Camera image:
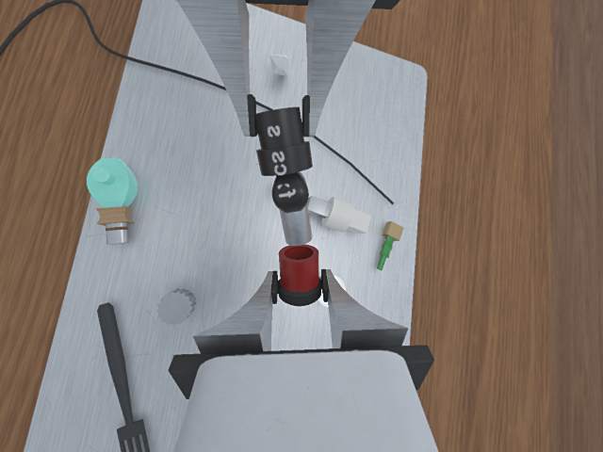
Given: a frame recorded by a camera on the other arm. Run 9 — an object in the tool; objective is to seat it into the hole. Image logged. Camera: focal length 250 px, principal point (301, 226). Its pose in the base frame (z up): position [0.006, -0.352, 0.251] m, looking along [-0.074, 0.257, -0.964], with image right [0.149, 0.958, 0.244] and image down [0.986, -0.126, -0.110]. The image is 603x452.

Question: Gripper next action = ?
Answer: Tilt the object's back end 7 degrees to the right, pivoting on its leading end. Move the object 5.1 mm away from the viewer. Then guide it straight in.
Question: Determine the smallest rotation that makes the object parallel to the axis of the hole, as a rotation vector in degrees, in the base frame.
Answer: [-3, 2, -6]
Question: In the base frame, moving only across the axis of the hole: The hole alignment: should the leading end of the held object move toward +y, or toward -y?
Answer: +y
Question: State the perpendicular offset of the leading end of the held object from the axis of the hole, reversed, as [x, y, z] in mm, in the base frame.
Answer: [-2.2, 1.0, -4.4]
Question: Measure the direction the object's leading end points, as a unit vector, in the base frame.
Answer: [0.90, 0.12, -0.41]
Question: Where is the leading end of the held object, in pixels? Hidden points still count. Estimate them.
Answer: (299, 239)
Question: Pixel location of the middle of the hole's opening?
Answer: (298, 252)
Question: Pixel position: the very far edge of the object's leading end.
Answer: (298, 234)
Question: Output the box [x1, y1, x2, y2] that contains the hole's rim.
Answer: [284, 246, 313, 259]
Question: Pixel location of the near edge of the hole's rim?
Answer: (298, 259)
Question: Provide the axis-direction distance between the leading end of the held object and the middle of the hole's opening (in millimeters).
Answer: 9.1
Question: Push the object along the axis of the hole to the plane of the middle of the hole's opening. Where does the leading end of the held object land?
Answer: (299, 257)
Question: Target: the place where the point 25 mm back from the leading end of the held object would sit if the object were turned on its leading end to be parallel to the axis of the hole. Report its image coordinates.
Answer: (297, 185)
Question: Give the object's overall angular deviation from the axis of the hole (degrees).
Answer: 7
